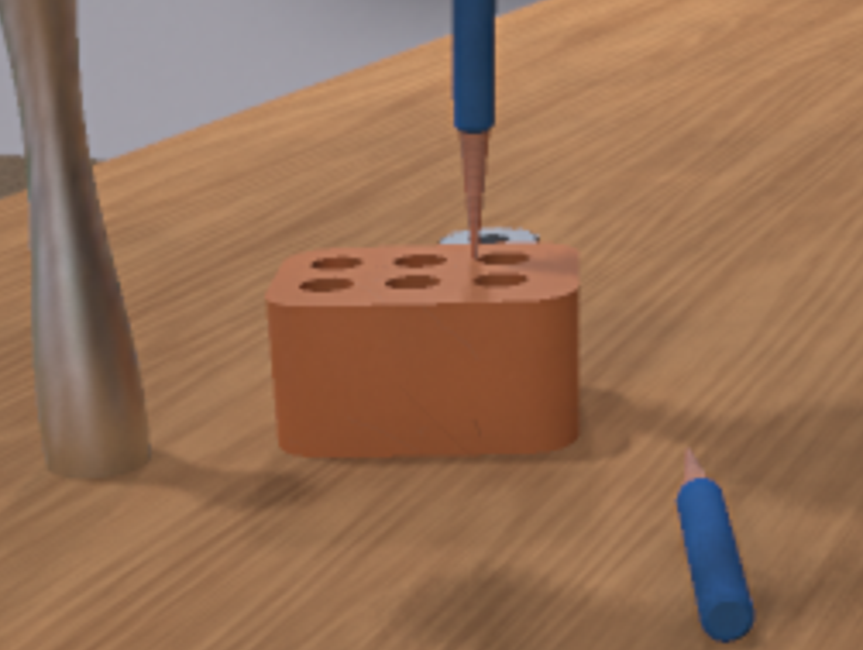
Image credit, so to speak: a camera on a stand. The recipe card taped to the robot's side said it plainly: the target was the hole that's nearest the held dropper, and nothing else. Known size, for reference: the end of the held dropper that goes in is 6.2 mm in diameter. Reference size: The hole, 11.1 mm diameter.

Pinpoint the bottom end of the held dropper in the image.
(474, 258)
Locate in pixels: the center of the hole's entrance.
(503, 258)
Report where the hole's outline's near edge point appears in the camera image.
(503, 265)
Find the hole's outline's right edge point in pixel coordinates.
(530, 257)
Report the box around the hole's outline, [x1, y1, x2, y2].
[476, 252, 530, 265]
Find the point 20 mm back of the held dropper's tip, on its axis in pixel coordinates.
(474, 157)
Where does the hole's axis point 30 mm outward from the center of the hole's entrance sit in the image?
(499, 103)
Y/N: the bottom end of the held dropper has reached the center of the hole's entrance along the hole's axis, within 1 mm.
yes
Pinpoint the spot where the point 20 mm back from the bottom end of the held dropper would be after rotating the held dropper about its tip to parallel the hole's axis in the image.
(471, 156)
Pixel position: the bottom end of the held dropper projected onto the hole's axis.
(503, 257)
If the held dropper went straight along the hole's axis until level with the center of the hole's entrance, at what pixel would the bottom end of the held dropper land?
(474, 259)
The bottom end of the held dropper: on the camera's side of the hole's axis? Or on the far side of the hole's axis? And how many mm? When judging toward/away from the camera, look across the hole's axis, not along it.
Can't tell exactly from this view: probably between 10 mm to the camera's side and 2 mm to the far side. A closer look or another angle would help.
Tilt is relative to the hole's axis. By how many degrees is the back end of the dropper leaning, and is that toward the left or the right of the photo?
2°, toward the right.
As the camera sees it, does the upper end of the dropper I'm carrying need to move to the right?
No
